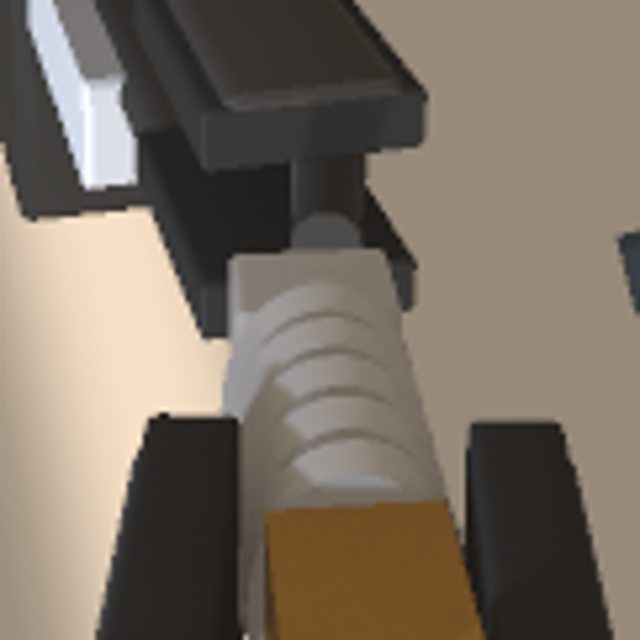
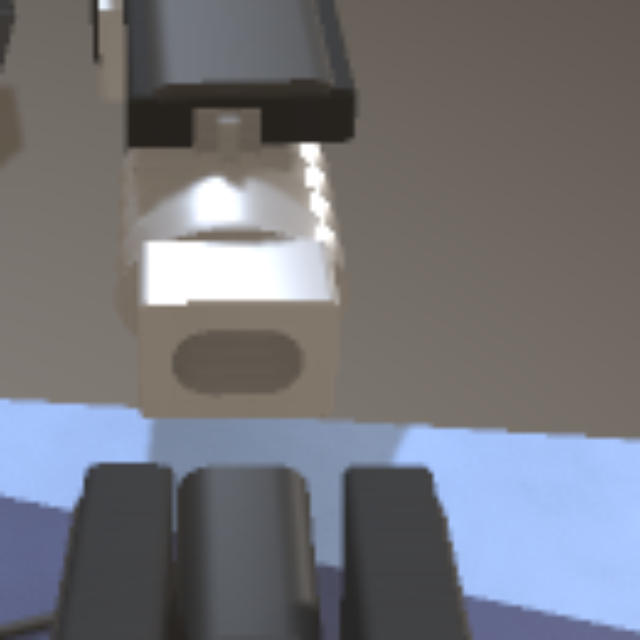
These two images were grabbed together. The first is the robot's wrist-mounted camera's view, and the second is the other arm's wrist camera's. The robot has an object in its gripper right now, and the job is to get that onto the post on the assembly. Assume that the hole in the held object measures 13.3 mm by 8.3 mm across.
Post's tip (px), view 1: (325, 265)
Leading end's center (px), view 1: (307, 342)
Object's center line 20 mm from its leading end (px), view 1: (329, 466)
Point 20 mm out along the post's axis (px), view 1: (322, 371)
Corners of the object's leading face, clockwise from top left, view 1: (228, 253), (385, 246), (382, 426), (231, 434)
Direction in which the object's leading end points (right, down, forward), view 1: [-0.09, -0.33, 0.94]
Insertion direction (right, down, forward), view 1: [0.03, -0.34, 0.94]
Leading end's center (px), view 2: (237, 362)
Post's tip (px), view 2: (242, 490)
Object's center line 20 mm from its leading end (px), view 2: (228, 247)
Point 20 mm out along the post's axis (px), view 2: (234, 336)
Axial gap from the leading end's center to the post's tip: 14.8 mm
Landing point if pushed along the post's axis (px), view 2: (244, 479)
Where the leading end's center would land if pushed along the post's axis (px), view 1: (310, 265)
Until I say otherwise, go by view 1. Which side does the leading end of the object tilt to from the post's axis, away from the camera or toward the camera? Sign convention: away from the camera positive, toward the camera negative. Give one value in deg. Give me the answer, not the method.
1
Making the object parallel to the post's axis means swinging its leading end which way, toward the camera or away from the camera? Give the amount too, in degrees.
Toward, 1°
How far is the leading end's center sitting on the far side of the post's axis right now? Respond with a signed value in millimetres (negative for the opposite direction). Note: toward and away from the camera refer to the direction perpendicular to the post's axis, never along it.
0.1
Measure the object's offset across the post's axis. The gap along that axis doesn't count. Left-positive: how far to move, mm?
-1.5 mm
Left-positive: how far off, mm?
1.5 mm
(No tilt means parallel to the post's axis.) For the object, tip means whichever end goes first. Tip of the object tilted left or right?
Left
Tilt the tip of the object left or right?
Right
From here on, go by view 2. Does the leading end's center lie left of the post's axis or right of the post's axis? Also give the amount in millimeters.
Right, 0.2 mm
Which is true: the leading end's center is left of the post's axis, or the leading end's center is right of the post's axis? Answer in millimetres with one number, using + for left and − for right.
-0.2
